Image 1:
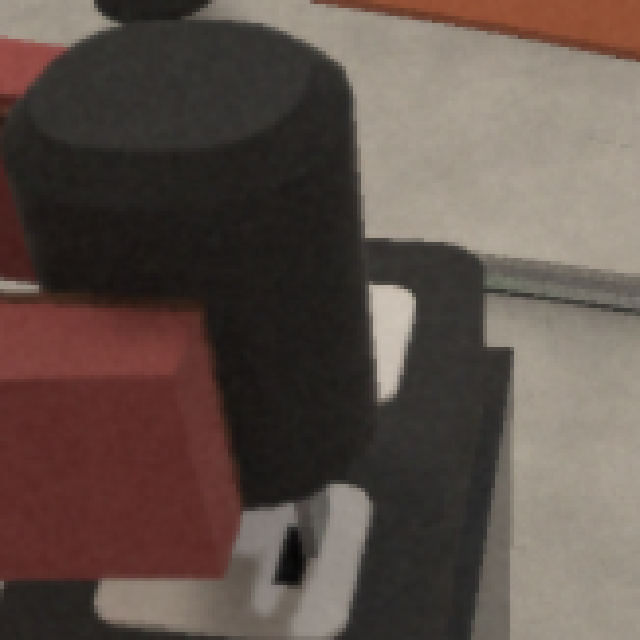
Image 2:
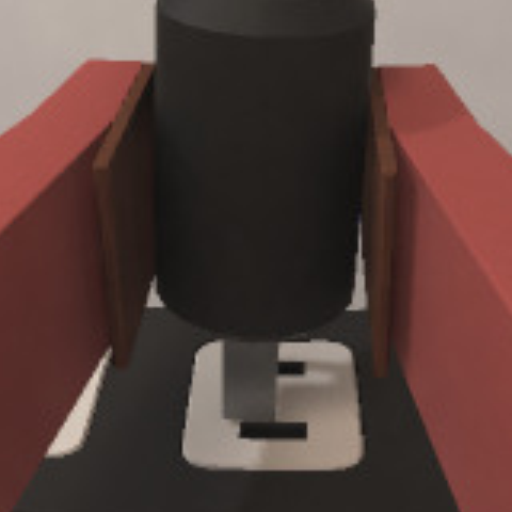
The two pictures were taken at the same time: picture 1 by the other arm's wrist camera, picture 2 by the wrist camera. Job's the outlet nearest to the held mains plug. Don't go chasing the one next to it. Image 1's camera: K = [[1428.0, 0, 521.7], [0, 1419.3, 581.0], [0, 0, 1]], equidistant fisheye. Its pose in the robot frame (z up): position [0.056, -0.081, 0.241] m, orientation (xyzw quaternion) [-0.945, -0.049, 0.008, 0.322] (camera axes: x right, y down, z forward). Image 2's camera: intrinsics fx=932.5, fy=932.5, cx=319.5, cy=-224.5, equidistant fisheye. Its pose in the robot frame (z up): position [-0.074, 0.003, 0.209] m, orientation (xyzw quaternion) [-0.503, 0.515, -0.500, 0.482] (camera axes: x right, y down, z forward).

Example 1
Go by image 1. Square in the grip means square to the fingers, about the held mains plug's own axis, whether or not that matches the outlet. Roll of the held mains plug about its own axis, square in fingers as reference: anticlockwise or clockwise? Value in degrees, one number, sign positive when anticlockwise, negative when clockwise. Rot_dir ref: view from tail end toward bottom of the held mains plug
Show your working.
Across its bottom, its midline runs from (191, 522) to (325, 536)
Square in the fingers, that would run from (191, 522) to (325, 536)
So it's rolled about 0°
So: 0
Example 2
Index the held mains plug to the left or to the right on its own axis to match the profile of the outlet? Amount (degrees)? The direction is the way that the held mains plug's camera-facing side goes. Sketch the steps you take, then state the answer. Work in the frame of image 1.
Across its bottom, its midline runs from (191, 522) to (325, 536)
Matched to the outlet, that would run from (191, 523) to (325, 535)
So it's rolled about 1° to the left
So: 1° right
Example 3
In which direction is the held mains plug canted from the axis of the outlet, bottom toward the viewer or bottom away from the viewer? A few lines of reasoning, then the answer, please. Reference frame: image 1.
Bottom at (257, 529)
50 mm back along its center line: (178, 138)
If it were straight, that would be at (182, 120)
The difference has a component of 16.1 px toward the viewer
At about 6.9 px/mm, that's 16.1 / 6.9 = 2.3 mm
Its tail end leans asin(2.3 / 50) = 3° that way, so its bottom points away from the viewer
So: Away
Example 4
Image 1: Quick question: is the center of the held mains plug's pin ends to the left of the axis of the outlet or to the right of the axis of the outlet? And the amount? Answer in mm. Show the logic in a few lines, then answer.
Bottom at (257, 529), outlet at (233, 550)
Gap along the axis ≈ 0.3 mm
Pushed straight in, it lands at (257, 531)
Its miss has a component of 27.7 px to the right
Scale that way ≈ 9.76 px/mm
Offset = 27.7 / 9.76 = 2.8 mm
So: 2.8 mm right
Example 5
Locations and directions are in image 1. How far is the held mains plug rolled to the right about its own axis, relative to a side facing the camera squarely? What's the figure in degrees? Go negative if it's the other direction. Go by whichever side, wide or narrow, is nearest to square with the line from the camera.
-23
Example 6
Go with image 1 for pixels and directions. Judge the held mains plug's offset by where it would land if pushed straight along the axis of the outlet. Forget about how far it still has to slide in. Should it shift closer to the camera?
Yes
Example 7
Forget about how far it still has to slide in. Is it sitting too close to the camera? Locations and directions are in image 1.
No
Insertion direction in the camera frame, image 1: [-0.02, 0.61, 0.79]
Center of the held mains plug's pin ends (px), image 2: (251, 387)
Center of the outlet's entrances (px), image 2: (273, 398)
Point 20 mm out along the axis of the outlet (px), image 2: (271, 271)
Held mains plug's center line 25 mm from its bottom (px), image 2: (257, 223)
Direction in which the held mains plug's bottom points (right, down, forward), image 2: [-0.05, 1.00, 0.03]
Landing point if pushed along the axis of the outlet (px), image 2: (251, 389)
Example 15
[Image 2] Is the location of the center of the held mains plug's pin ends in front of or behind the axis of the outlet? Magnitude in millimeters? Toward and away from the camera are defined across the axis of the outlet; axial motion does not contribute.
2.1 mm behind
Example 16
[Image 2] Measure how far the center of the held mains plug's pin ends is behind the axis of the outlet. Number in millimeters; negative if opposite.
2.1
